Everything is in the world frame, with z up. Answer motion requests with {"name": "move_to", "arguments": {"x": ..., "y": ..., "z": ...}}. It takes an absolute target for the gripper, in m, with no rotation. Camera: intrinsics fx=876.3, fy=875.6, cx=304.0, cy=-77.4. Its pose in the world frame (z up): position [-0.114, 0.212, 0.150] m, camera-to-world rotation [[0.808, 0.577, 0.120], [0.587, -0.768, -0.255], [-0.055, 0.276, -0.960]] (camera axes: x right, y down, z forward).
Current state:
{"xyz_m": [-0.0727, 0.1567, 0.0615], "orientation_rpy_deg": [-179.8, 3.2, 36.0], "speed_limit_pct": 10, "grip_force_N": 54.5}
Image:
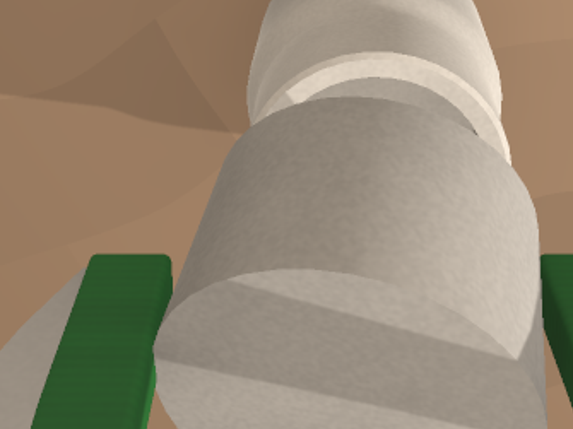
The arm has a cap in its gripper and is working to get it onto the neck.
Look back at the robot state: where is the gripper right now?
[-0.0727, 0.1567, 0.0615]
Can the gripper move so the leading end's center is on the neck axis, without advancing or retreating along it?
{"name": "move_to", "arguments": {"x": -0.0715, "y": 0.1564, "z": 0.0615}}
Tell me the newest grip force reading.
54.5 N
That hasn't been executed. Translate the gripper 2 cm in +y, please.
{"name": "move_to", "arguments": {"x": -0.0727, "y": 0.1767, "z": 0.0615}}
